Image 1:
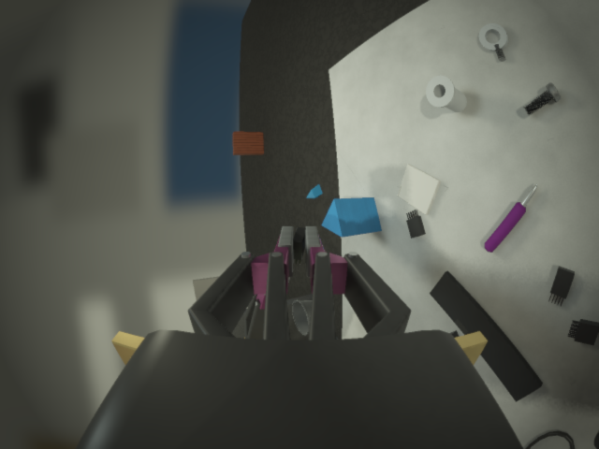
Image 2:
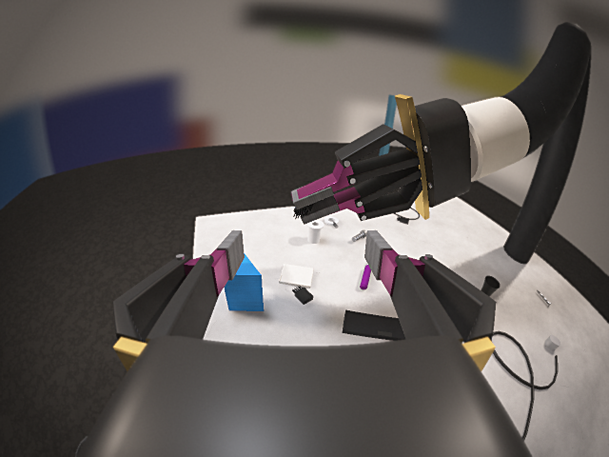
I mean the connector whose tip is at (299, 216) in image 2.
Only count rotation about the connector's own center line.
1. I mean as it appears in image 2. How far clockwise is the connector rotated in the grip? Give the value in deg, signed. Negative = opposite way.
-11
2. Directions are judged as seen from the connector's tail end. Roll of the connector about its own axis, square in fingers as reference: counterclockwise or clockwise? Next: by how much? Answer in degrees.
clockwise, 11°
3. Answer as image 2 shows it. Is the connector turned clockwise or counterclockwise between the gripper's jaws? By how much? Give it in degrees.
counterclockwise, 11°
